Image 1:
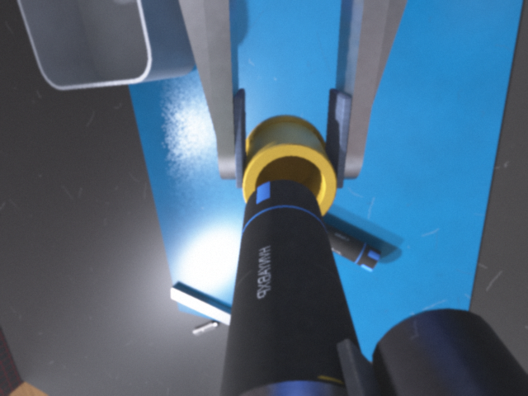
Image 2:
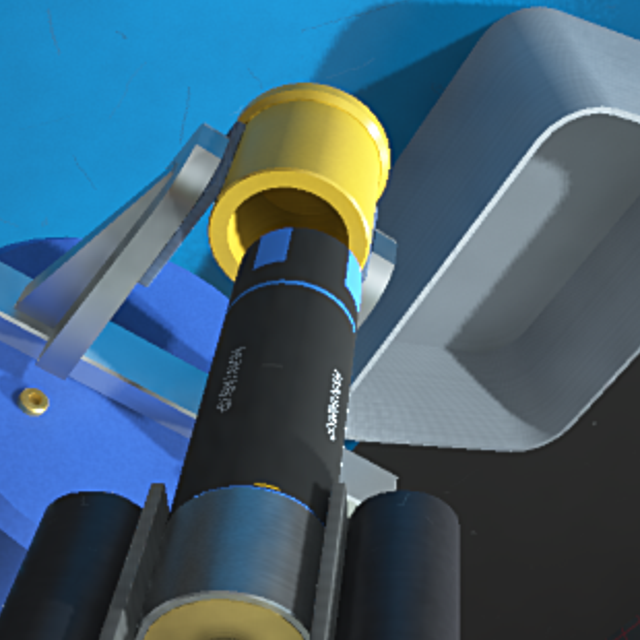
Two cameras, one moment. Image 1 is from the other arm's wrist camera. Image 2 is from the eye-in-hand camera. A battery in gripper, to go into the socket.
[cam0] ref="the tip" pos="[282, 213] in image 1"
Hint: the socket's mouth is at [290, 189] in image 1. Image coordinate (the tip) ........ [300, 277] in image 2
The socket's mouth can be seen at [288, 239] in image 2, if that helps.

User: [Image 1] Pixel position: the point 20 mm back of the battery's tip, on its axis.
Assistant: [285, 263]
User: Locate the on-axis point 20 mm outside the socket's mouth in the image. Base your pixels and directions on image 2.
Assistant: [269, 316]
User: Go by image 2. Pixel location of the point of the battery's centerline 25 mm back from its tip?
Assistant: [278, 389]
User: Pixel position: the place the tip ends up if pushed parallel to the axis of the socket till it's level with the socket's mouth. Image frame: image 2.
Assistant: [308, 239]
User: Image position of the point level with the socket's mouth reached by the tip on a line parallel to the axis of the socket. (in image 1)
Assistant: [280, 195]
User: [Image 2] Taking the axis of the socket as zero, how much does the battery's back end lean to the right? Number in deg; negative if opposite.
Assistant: 1
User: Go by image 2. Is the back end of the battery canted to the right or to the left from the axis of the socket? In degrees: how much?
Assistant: Right, 1°
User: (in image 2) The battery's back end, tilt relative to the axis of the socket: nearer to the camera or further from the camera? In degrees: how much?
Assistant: 0°
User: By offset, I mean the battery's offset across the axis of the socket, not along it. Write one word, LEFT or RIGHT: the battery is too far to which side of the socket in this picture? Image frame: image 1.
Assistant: LEFT
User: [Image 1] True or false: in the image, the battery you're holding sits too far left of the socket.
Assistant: True
